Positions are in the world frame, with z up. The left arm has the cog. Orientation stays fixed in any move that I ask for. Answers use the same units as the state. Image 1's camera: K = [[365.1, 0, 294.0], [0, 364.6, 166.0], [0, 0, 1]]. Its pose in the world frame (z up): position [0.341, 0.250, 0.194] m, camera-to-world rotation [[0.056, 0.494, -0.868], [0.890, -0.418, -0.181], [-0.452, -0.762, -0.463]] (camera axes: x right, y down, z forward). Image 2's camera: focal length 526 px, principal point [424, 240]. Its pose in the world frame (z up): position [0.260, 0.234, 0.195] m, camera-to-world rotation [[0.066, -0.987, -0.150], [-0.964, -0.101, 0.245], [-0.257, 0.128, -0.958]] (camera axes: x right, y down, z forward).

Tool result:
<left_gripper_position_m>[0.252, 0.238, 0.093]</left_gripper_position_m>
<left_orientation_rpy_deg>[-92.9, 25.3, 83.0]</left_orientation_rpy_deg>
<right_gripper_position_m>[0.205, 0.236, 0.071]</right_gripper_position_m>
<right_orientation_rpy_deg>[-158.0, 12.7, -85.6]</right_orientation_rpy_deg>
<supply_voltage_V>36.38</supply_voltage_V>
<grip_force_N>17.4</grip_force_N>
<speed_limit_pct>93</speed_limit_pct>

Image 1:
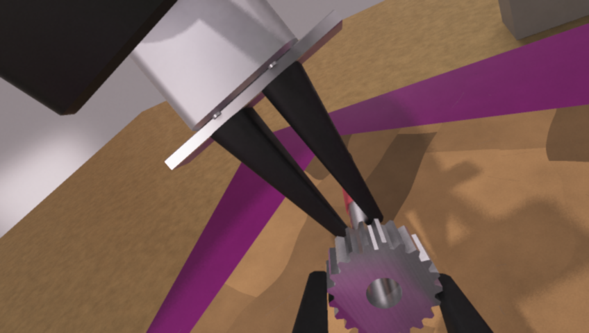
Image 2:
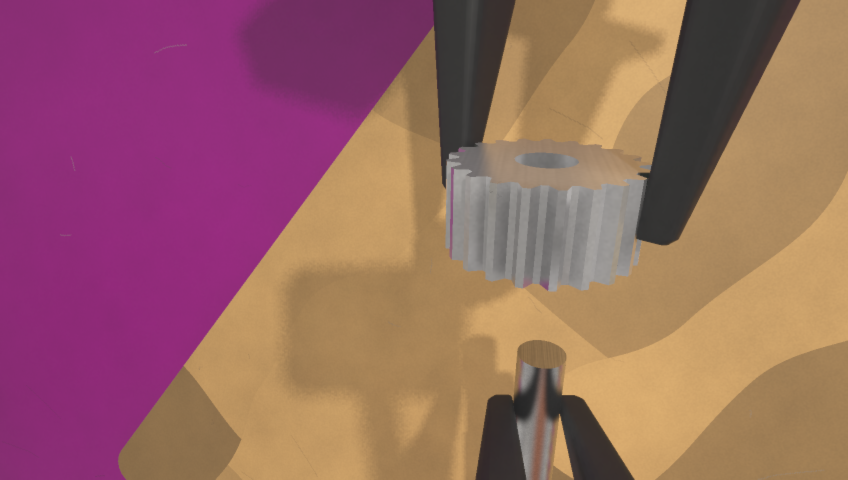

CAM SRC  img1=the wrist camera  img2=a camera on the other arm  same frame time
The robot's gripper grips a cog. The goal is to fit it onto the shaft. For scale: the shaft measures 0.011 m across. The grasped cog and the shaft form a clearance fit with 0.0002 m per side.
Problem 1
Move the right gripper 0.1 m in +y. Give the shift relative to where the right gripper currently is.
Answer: [0.000, 0.100, 0.000]
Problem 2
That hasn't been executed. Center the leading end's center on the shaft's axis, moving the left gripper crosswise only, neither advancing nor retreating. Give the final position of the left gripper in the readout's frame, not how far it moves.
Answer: [0.254, 0.235, 0.086]
